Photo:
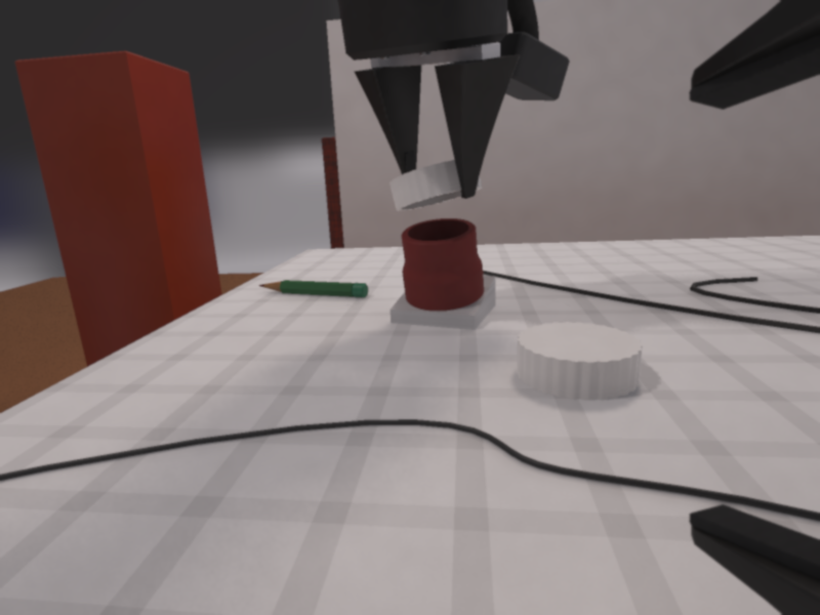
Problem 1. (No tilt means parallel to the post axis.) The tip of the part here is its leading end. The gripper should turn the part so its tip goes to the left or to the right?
So the tip goes to the left.

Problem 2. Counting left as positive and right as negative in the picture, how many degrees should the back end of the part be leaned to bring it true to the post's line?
-8.0°

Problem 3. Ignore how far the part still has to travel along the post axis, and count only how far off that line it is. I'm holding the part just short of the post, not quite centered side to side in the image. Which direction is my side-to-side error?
Rightward.

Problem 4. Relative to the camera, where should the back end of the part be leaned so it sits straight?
Toward the camera
